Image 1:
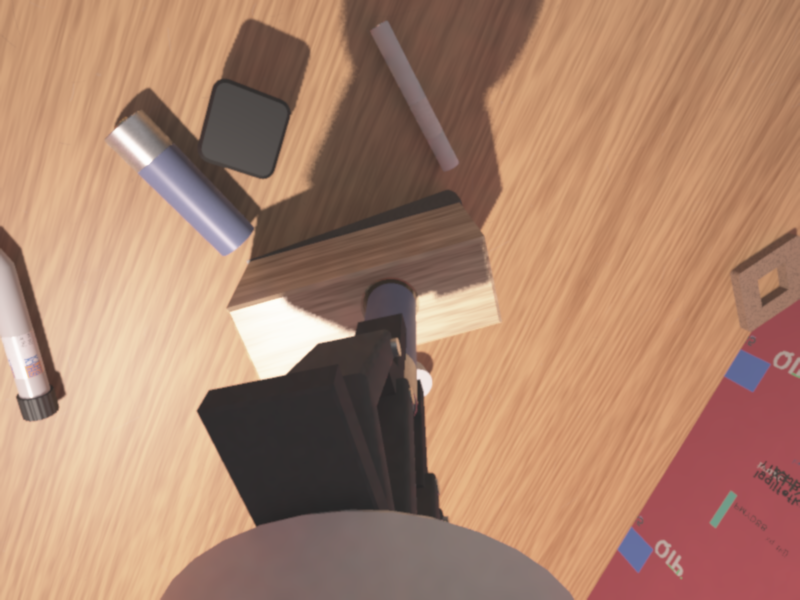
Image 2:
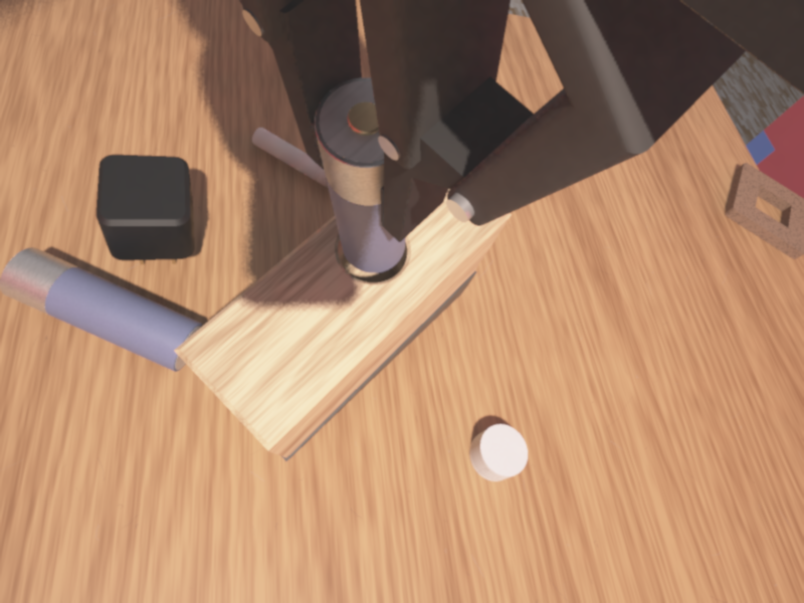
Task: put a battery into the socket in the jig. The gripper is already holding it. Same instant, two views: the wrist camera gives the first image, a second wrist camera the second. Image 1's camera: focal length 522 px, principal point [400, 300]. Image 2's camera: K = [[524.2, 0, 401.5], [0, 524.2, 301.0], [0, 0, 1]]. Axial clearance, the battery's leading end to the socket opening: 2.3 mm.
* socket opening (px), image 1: [390, 304]
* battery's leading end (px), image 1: [391, 305]
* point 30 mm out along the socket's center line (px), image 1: [395, 338]
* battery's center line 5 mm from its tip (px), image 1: [391, 310]
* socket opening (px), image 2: [373, 248]
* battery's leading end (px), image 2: [373, 243]
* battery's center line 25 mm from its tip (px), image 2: [371, 212]
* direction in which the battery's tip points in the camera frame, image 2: [-0.03, 0.25, 0.97]
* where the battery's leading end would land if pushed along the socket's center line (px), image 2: [373, 246]
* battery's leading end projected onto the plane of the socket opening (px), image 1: [391, 303]
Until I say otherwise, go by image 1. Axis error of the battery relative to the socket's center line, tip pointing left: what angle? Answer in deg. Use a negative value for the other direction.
-6
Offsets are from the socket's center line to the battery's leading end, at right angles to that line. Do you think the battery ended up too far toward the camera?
Yes
